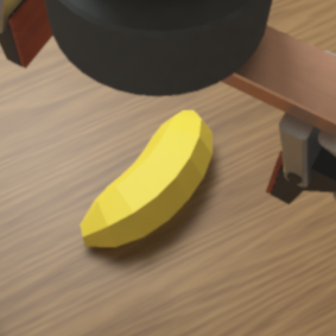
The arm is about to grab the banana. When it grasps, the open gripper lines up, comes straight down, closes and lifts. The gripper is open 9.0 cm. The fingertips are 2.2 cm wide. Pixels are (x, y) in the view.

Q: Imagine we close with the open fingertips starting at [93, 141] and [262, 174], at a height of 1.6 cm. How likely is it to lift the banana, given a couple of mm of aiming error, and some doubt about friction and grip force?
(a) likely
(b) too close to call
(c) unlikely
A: b
